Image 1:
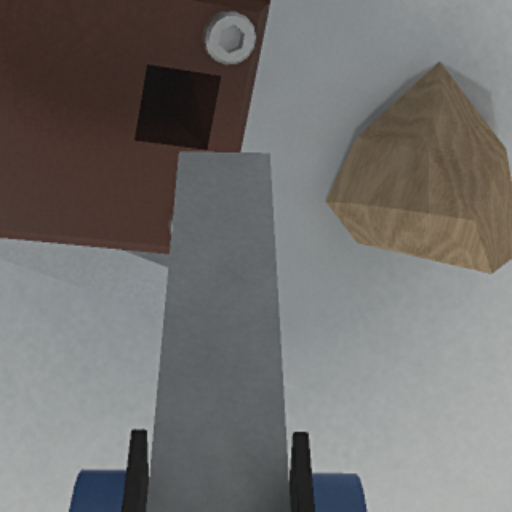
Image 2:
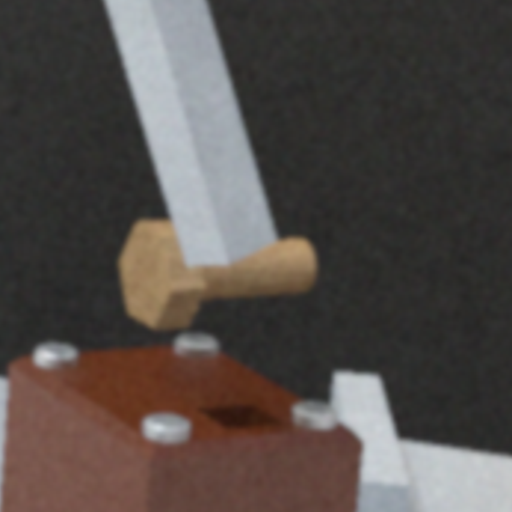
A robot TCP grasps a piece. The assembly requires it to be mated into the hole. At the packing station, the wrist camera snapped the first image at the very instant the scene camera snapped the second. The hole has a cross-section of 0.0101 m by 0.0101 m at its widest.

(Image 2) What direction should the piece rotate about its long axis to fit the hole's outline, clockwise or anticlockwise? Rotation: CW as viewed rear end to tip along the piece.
clockwise
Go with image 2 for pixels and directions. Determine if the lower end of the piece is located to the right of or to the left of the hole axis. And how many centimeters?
left, 0.3 cm
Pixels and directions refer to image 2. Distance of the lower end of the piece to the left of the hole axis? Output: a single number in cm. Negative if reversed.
0.3
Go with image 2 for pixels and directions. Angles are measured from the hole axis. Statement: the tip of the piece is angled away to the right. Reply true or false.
true
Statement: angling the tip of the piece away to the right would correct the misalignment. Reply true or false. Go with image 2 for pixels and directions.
false
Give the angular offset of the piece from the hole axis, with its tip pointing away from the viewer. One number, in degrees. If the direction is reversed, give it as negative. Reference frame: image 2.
-1
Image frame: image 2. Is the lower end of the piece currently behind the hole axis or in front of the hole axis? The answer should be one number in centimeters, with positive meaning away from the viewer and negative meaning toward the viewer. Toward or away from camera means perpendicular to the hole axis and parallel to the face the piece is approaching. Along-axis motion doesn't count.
-0.2
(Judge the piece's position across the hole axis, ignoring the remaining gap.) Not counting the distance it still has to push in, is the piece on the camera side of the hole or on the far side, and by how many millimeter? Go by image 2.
On the camera side, 2 mm.
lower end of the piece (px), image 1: (223, 191)
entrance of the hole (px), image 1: (177, 108)
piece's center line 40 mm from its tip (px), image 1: (219, 458)
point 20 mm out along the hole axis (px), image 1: (216, 143)
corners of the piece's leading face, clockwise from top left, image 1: (179, 151), (270, 153), (266, 229), (179, 227)
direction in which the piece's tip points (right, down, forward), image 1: [0.00, -0.56, 0.83]
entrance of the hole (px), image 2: (240, 416)
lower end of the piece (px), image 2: (231, 253)
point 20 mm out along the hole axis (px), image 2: (251, 288)
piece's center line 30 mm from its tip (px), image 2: (173, 59)
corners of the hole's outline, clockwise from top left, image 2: (194, 408), (251, 403), (286, 424), (227, 429)
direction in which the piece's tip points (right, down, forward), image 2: [0.30, 0.94, 0.16]
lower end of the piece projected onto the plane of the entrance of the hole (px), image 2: (217, 418)
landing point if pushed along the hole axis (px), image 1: (173, 138)
